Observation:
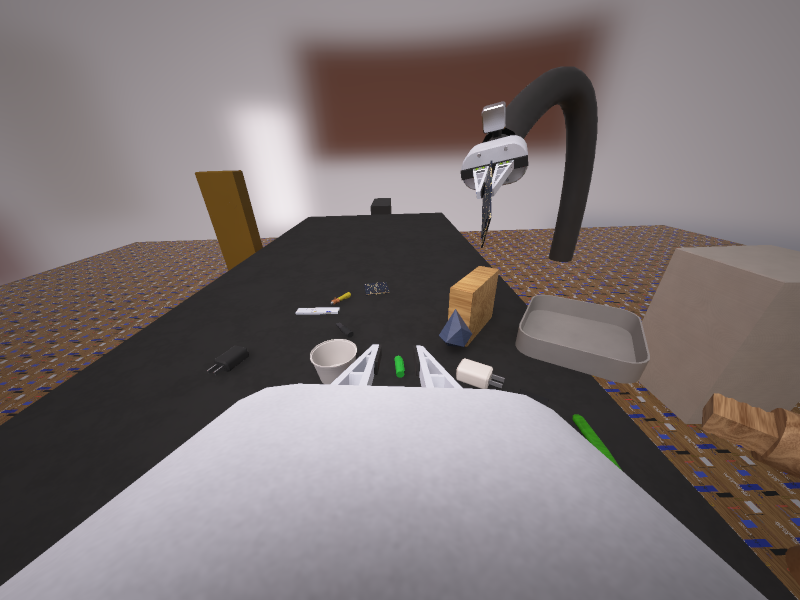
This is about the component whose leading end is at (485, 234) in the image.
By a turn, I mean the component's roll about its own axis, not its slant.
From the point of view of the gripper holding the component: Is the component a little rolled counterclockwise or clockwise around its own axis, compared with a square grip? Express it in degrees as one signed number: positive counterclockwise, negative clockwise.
16
